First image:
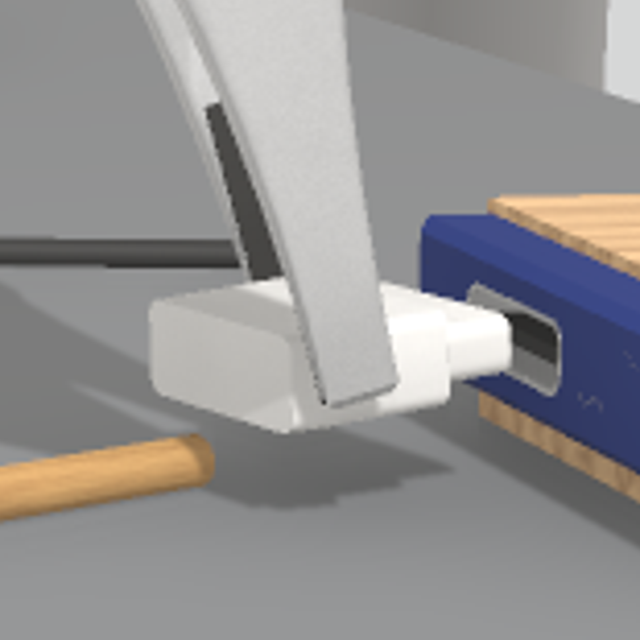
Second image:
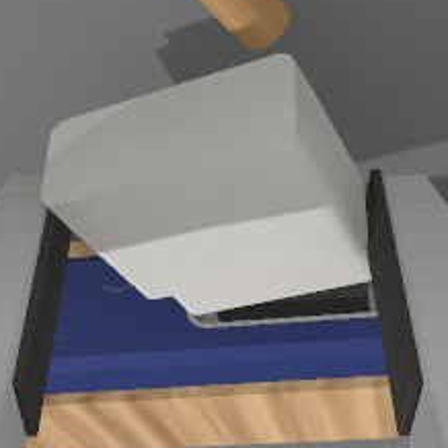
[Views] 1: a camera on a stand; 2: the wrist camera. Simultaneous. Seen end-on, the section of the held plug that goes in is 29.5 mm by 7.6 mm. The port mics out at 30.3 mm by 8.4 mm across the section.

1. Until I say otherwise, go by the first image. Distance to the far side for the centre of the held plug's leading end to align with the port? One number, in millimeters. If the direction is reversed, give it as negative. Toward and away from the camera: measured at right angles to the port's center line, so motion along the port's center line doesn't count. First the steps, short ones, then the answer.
The first image: leading end at (442, 326), port at (512, 338)
The second image: leading end at (280, 275), port at (288, 292)
Let g be the gap along the axis, d the offset away from the first image's camera, and s the offset downward in the first image
s ≈ -2.0 mm
In the first image it looks 9.0 mm out along the axis: 0.92 g + 0.39 d = 9.0
In the second image it looks -0.5 mm across the axis (right is positive): 1.0 d + 0.01 s = -0.5
Solving: g = 10.0 mm, d = -0.5 mm
Answer: +0.5
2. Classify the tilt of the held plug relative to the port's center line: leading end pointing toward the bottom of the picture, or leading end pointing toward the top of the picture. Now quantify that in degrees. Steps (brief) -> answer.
Leading end at (442, 326)
30 mm back along its center line: (250, 360)
If it were straight, that would be at (222, 333)
The difference has a component of 27.6 px toward the bottom of the picture
At about 7.95 px/mm, that's 27.6 / 7.95 = 3.5 mm
Its back end leans asin(3.5 / 30) = 7° that way, so its leading end points toward the top of the picture
Answer: 7° up
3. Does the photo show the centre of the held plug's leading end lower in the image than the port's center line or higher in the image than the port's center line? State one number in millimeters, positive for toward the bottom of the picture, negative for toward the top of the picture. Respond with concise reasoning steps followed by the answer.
Leading end at (442, 326), port at (512, 338)
Gap along the axis ≈ 10.0 mm
Pushed straight in, it lands at (513, 323)
Its miss has a component of 15.1 px toward the top of the picture
Scale that way ≈ 7.74 px/mm
Offset = 15.1 / 7.74 = 2.0 mm
Answer: -2.0
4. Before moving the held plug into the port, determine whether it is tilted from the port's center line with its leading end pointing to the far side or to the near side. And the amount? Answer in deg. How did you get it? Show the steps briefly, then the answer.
If it were straight, the held plug would be seen about 68° from end-on
It's seen about 55° from end-on
Its back end leans 68 - 55 = 13° to the near side, so its leading end points to the far side
Answer: 13° to the far side
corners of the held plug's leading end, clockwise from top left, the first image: (374, 278), (511, 315), (512, 374), (375, 335)
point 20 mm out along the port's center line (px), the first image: (368, 343)
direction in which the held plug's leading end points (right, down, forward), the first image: [0.81, -0.17, 0.56]
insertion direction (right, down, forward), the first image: [0.93, -0.05, 0.36]
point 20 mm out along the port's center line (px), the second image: (271, 228)
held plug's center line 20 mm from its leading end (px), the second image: (219, 200)
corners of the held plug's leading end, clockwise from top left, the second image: (188, 272), (380, 230), (384, 278), (186, 318)
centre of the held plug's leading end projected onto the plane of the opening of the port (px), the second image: (288, 304)
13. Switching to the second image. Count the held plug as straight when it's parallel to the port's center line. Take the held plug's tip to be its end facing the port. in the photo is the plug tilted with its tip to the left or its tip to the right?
right
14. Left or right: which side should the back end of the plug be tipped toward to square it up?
Right
